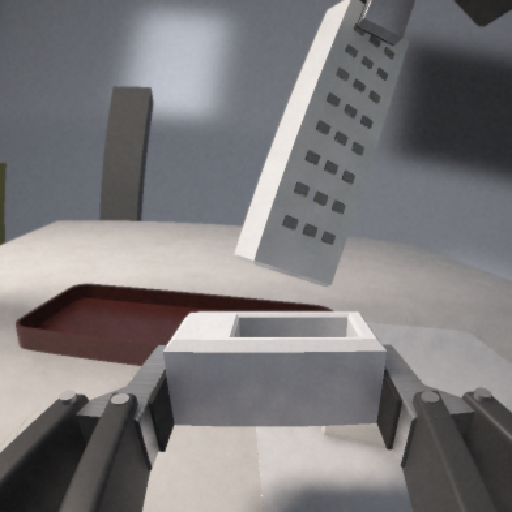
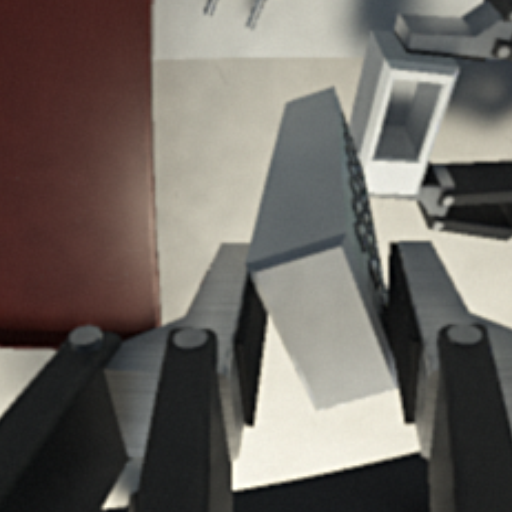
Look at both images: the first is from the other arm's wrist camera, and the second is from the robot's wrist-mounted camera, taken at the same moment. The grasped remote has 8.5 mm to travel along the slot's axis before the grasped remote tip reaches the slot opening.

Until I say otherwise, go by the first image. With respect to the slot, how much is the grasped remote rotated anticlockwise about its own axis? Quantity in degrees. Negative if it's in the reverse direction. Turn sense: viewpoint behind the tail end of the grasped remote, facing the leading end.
27
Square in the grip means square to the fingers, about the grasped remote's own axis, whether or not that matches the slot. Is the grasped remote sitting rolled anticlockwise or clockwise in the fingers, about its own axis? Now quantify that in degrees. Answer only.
18 deg anticlockwise
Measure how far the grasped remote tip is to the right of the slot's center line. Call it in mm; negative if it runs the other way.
-5
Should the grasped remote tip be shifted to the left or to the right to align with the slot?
right
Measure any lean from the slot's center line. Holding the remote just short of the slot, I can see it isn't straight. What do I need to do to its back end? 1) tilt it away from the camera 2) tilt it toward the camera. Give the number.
2
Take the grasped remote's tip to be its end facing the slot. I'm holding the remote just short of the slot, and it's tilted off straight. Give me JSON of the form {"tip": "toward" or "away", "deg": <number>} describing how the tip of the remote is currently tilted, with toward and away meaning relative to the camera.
{"tip": "toward", "deg": 11}
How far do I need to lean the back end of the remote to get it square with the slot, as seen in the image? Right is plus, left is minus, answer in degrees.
-17°
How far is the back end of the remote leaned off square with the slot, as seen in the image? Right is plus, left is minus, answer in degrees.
17°
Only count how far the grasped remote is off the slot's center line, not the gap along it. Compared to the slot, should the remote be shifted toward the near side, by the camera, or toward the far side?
Toward the near side, 31 mm.
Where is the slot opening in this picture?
(295, 324)
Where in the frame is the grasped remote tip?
(282, 272)
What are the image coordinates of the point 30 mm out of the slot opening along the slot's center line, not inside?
(297, 219)
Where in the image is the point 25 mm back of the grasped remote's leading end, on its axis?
(303, 208)
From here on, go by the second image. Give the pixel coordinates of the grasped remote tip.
(326, 138)
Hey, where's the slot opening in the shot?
(407, 122)
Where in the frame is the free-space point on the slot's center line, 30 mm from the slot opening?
(429, 174)
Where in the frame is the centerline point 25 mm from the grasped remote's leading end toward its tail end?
(326, 161)
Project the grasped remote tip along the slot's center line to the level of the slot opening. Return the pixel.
(322, 124)
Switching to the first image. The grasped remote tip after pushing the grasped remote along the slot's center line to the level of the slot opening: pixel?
(282, 295)
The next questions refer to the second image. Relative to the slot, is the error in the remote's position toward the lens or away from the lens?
Toward the lens
